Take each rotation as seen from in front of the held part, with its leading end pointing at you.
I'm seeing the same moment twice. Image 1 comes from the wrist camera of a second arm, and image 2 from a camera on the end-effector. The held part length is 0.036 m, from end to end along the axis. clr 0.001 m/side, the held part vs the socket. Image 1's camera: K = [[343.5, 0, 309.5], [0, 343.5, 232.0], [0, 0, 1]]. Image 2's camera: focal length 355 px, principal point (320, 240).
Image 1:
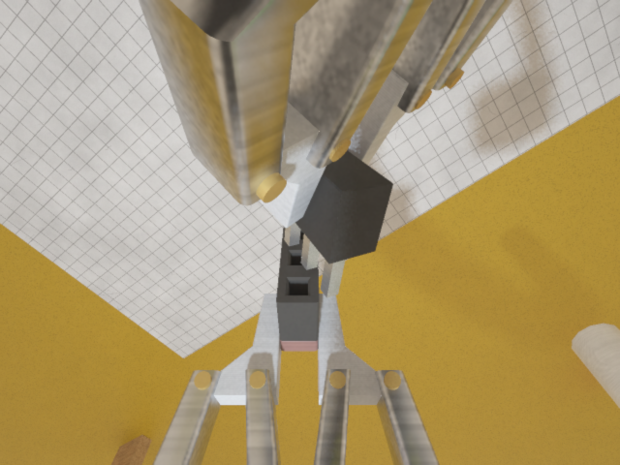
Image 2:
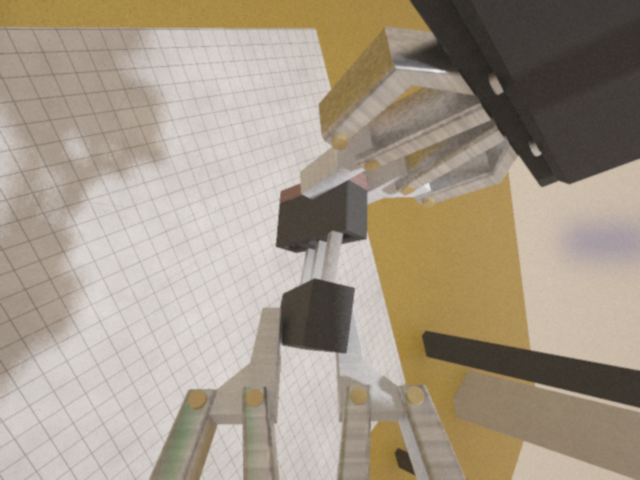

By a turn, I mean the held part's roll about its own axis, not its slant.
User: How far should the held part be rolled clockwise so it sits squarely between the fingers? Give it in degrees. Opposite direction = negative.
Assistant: 20
